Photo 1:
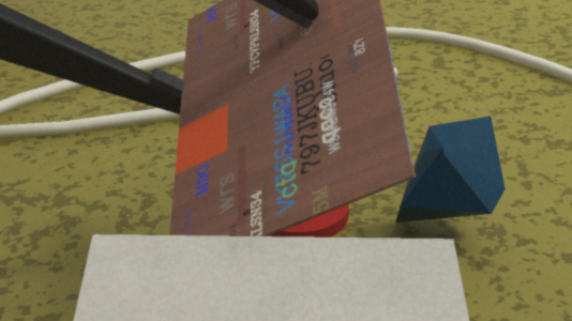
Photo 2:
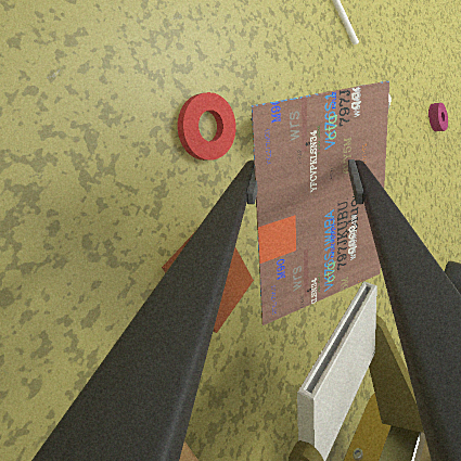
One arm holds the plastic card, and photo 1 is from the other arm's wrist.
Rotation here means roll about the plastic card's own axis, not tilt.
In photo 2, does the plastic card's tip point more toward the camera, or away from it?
away

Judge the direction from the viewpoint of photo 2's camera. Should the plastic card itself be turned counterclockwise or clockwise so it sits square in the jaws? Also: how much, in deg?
clockwise, 28°

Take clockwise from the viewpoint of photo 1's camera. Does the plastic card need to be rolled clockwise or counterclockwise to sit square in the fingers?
counterclockwise
